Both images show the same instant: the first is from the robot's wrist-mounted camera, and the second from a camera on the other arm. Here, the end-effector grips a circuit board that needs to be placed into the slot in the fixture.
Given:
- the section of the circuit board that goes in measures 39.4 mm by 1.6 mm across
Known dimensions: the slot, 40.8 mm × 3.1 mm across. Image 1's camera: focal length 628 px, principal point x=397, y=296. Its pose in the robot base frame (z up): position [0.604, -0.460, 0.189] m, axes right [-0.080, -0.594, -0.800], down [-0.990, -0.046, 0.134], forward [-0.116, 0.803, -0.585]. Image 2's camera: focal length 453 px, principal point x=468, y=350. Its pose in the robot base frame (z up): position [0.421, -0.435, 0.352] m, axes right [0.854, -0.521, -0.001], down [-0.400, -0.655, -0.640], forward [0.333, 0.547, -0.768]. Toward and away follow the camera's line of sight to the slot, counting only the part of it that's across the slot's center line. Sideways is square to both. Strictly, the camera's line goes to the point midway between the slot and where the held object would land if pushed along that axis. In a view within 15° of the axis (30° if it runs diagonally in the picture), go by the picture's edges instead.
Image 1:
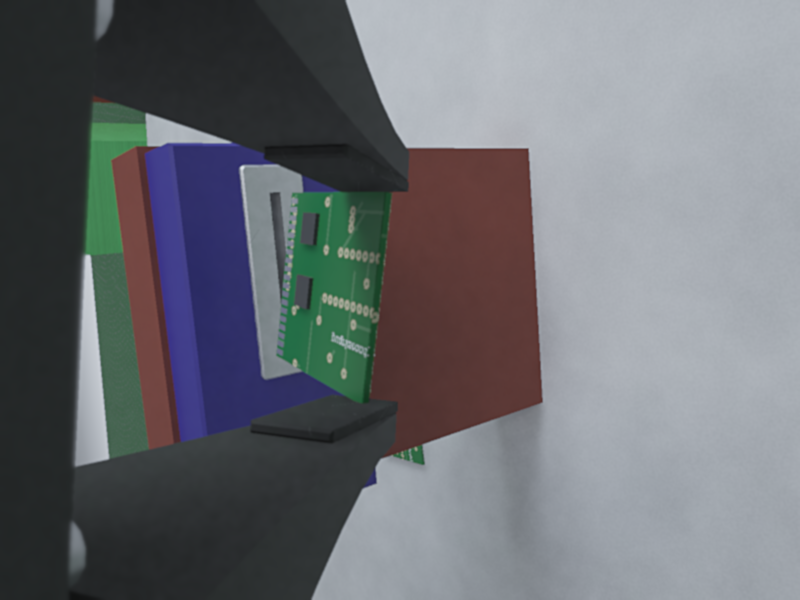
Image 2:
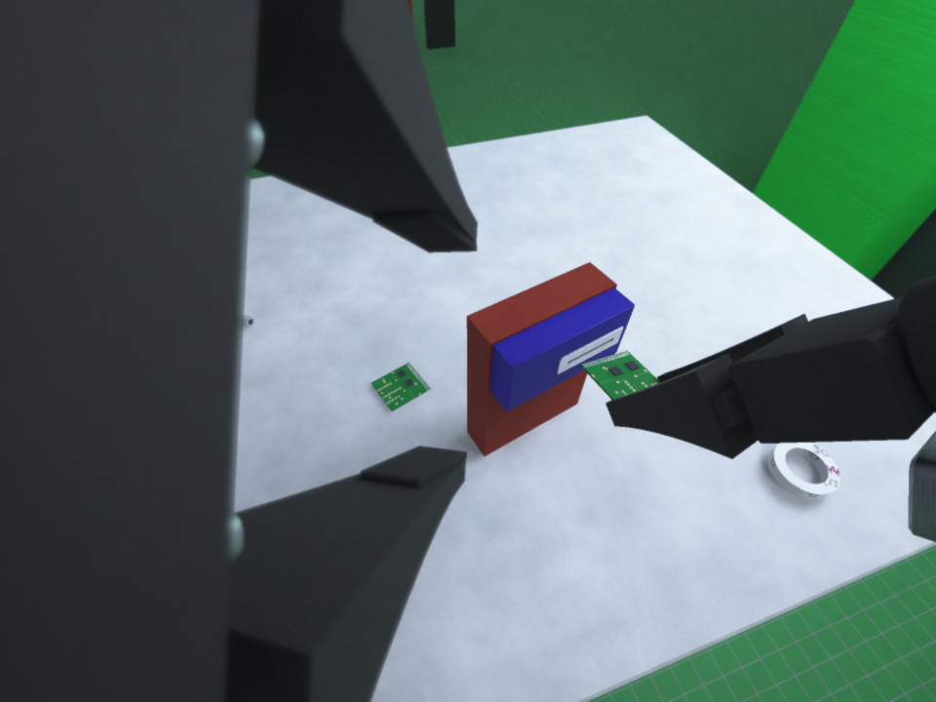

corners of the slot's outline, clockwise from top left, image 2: x=567, y=361, x=614, y=337, x=613, y=340, x=567, y=364
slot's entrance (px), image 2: x=591, y=350

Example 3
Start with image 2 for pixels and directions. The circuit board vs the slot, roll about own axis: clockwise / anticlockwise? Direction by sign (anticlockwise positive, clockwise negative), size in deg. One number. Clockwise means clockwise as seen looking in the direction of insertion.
-10.0

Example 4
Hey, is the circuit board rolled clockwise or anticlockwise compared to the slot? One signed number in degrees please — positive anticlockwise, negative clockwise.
-10.0
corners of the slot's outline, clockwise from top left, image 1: x=269, y=192, x=280, y=191, x=295, y=347, x=285, y=349
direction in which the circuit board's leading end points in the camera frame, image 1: [-0.53, -0.13, 0.84]

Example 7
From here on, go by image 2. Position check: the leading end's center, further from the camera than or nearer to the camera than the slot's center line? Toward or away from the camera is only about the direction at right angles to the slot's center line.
nearer
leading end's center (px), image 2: x=604, y=357
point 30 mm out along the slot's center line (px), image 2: x=622, y=381
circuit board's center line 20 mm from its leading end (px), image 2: x=624, y=378

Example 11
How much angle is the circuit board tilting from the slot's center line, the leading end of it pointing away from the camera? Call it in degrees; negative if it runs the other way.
6.4

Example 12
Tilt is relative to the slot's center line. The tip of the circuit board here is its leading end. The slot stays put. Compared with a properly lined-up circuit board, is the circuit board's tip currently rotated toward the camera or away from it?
The tip is rotated 6.4° away from the camera.
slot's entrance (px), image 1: x=282, y=271
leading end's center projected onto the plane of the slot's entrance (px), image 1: x=266, y=274
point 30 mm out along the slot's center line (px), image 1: x=343, y=273
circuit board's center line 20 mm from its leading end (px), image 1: x=322, y=285
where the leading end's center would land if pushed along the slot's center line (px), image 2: x=592, y=346
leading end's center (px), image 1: x=286, y=275

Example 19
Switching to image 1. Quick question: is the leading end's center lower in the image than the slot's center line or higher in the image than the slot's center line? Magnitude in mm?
0.9 mm lower

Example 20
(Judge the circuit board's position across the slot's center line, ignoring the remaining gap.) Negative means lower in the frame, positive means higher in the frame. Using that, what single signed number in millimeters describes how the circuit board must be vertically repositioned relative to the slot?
+0.9 mm
